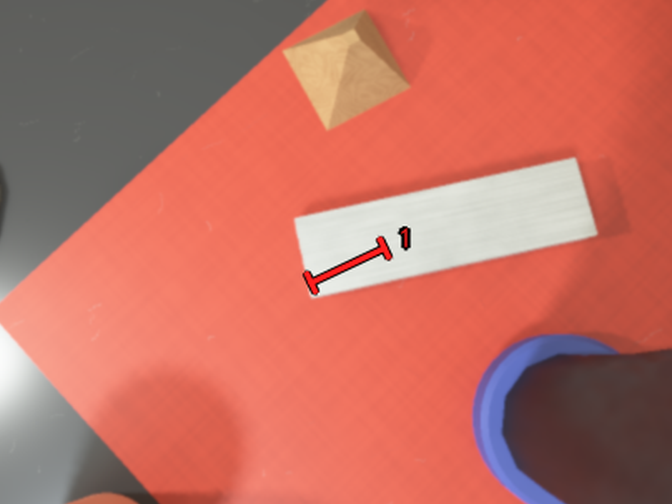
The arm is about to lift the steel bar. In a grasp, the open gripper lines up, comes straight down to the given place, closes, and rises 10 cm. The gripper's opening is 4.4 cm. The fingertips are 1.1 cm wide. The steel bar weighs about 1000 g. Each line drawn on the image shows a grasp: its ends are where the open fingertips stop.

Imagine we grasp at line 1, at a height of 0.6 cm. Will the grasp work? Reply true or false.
false
